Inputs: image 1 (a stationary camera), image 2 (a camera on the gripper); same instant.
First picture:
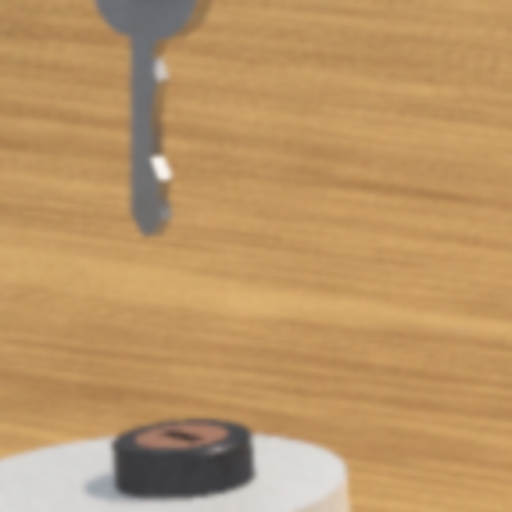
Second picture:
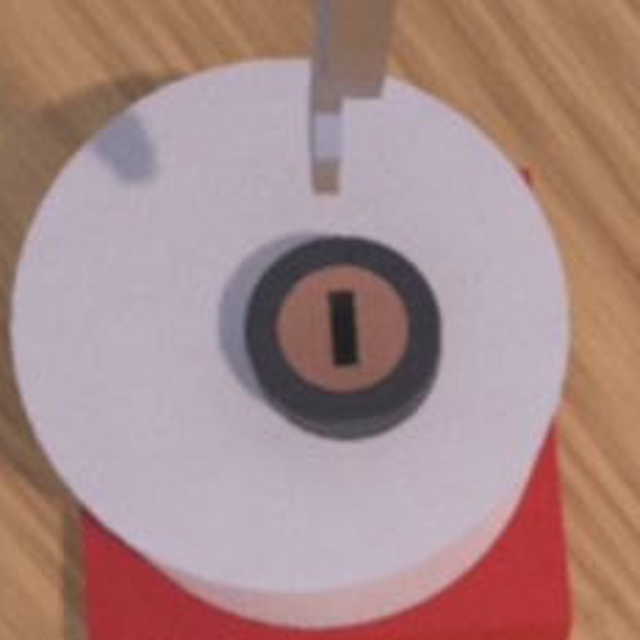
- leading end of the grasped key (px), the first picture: x=151, y=235
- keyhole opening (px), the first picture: x=181, y=436
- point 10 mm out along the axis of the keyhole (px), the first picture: x=176, y=370
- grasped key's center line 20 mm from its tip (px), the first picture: x=151, y=99
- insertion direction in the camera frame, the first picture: [0.08, 0.98, 0.19]
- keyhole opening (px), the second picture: x=343, y=328
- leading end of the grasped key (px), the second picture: x=322, y=169
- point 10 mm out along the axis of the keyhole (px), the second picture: x=338, y=294
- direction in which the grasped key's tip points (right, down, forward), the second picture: [-0.15, 0.12, 0.98]
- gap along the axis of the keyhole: 30.0 mm
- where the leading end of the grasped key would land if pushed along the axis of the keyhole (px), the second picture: x=341, y=298
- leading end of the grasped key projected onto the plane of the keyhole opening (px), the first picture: x=168, y=433
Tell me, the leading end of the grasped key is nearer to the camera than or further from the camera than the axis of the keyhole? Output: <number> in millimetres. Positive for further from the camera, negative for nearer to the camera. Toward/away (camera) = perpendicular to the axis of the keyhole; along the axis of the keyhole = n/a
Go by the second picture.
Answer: 3.3
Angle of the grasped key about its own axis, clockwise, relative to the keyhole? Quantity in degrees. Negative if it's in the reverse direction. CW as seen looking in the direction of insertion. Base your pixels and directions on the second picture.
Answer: 1
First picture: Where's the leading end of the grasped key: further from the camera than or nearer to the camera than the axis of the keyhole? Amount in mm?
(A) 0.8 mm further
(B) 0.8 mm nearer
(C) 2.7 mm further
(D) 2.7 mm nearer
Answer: C
